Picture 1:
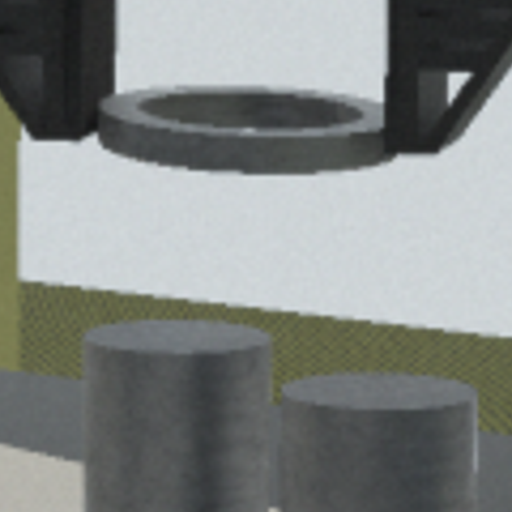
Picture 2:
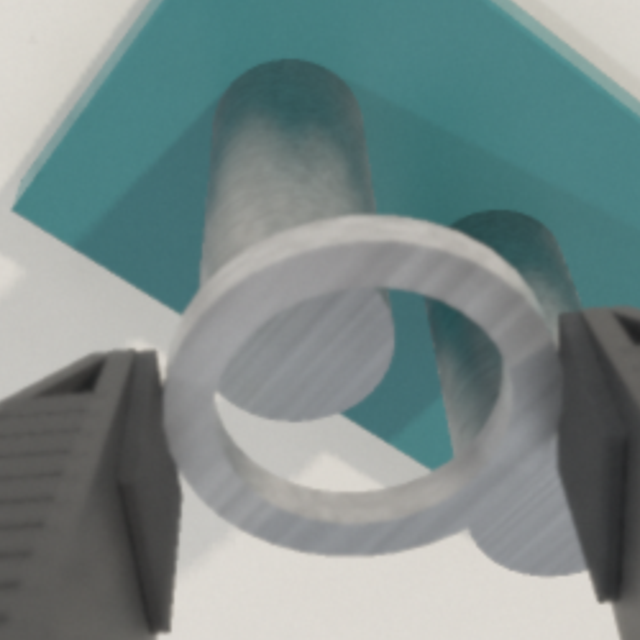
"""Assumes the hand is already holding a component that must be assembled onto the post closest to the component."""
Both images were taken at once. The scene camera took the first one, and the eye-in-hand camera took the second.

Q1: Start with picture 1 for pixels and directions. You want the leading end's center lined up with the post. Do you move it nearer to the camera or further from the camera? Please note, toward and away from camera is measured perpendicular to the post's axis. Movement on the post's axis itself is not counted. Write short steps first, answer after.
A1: Picture 1: leading end at (249, 147), post at (177, 336)
Picture 2: leading end at (358, 382), post at (294, 342)
Let g be the gap along the axis, d the offset away from picture 1's camera, and s the offset to the right in picture 1
s ≈ 7.3 mm
In picture 1 it looks 19.9 mm out along the axis: 0.98 g + 0.18 d = 19.9
In picture 2 it looks 3.5 mm out along the axis: 0.56 g - 0.8 d - 0.23 s = 3.5
Solving: g = 19.0 mm, d = 6.9 mm
Answer: Nearer
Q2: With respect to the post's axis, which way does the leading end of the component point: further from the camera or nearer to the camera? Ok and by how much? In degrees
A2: Further, 2°
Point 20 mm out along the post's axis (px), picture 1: (179, 147)
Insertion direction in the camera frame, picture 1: [0.00, 0.97, 0.24]
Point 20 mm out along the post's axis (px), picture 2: (298, 472)
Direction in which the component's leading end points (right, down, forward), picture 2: [-0.01, -0.57, 0.82]
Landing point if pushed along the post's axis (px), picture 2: (346, 266)
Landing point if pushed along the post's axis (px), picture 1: (246, 325)
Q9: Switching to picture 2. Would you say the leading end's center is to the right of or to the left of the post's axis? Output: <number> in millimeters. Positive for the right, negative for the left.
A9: 5.4
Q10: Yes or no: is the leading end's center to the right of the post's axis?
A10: Yes
